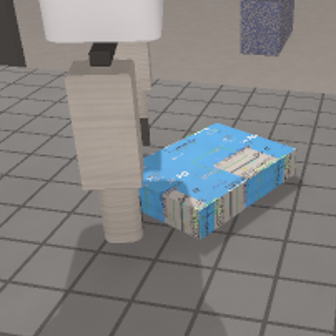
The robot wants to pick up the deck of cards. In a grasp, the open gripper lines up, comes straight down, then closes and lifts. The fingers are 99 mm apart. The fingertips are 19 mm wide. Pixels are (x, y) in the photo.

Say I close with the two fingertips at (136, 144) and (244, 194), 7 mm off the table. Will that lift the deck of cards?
No
